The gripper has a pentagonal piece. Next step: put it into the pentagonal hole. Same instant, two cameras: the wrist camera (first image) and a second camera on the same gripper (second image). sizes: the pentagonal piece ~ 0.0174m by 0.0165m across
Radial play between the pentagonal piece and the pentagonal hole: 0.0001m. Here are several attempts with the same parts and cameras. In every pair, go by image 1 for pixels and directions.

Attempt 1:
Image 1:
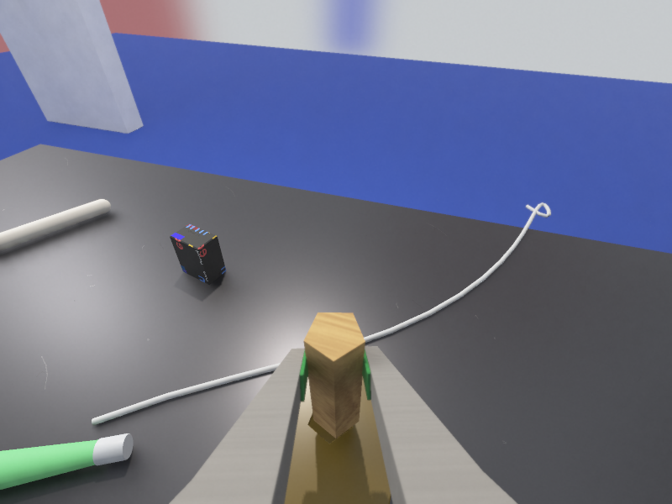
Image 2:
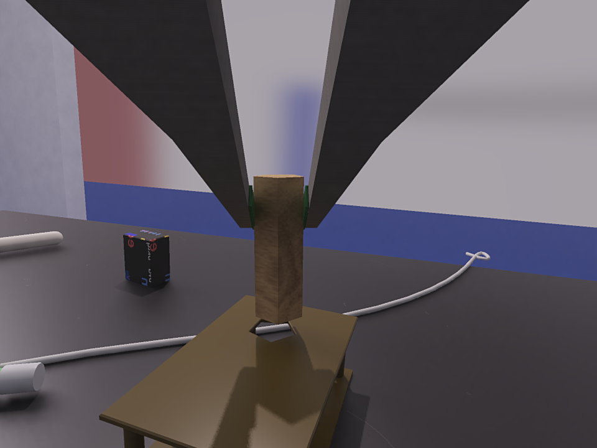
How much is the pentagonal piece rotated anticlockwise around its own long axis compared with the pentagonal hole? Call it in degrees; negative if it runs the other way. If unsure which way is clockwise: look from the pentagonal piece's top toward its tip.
1
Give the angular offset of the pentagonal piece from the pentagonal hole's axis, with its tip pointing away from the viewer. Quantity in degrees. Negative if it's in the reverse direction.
-1

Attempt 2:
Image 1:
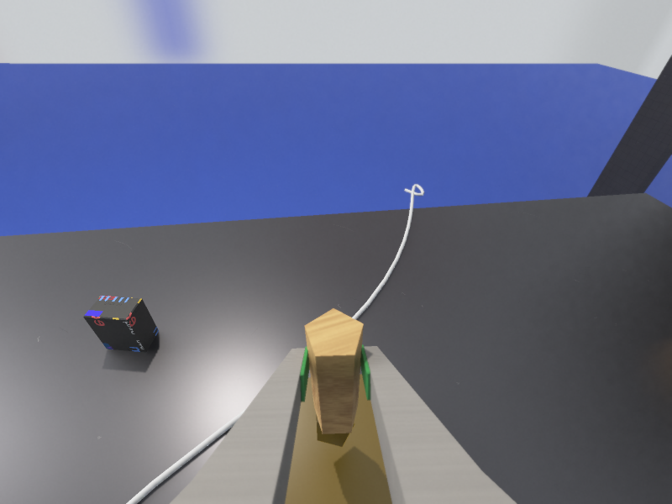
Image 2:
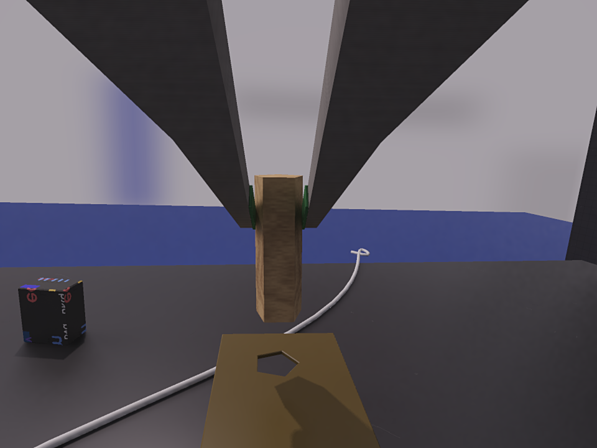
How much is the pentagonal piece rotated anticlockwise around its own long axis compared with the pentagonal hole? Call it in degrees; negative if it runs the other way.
15
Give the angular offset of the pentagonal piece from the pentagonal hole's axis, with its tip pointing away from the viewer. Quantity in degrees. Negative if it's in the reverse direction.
0

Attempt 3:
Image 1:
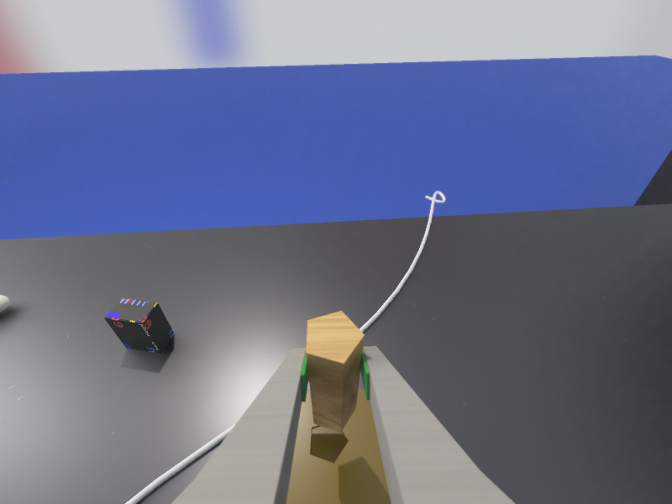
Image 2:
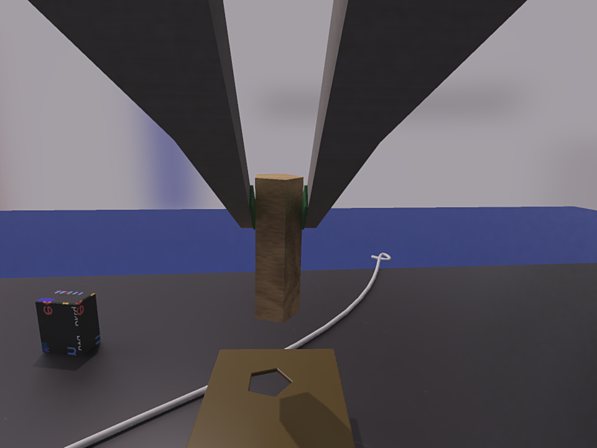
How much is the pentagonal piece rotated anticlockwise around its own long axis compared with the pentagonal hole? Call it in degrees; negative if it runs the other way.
2
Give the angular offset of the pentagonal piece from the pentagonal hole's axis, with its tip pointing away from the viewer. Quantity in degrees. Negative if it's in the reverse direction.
3

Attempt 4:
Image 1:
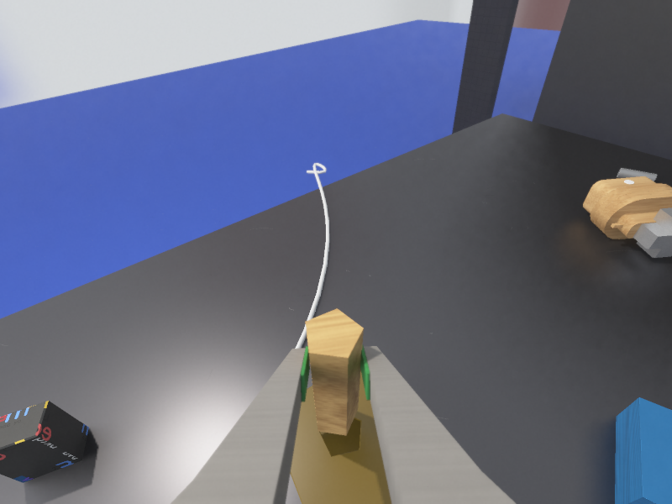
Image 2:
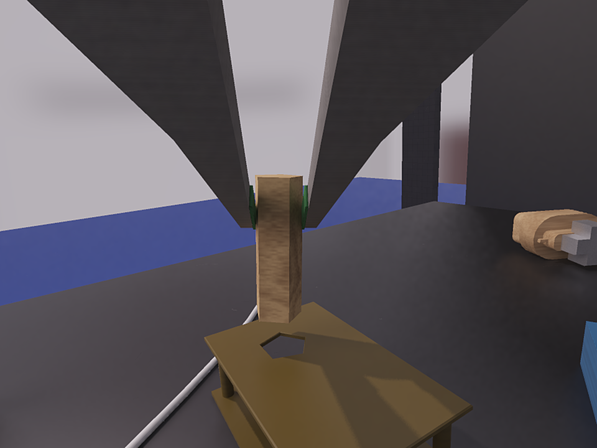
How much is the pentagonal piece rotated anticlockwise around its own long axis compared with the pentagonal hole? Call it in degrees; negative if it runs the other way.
-19
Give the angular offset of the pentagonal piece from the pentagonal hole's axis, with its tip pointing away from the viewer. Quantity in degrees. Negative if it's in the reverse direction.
-1
